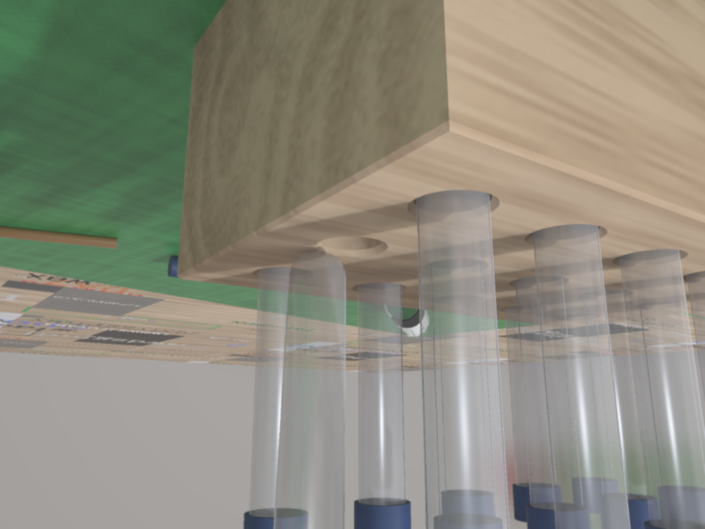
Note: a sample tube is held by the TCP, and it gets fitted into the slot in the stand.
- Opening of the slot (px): [351, 247]
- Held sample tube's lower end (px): [318, 254]
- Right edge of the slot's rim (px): [382, 247]
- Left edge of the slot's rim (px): [320, 246]
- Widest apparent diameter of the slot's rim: 62 px
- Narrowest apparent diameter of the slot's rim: 17 px
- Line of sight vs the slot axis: 74 degrees
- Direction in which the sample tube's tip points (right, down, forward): [0.00, -0.88, 0.48]

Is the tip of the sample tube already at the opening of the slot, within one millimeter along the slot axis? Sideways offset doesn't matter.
Yes
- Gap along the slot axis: 0.4 mm
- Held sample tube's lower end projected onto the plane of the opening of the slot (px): [318, 252]

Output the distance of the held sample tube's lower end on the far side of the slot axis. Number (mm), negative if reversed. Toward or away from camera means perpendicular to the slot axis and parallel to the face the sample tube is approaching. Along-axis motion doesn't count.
2.8

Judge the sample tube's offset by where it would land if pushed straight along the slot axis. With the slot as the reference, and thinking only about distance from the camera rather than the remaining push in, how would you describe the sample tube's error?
Further from the camera than the target

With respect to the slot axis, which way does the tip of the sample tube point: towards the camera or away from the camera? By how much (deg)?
Away, 14 degrees
